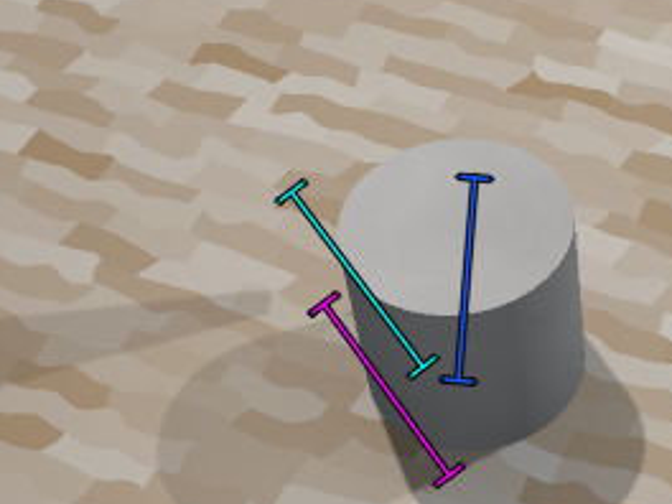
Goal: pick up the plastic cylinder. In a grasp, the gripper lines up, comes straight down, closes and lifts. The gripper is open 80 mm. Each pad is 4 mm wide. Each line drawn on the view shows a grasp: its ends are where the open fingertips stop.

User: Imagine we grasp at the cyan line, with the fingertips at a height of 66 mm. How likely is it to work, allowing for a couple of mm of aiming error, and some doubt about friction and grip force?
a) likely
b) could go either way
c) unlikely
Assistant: c
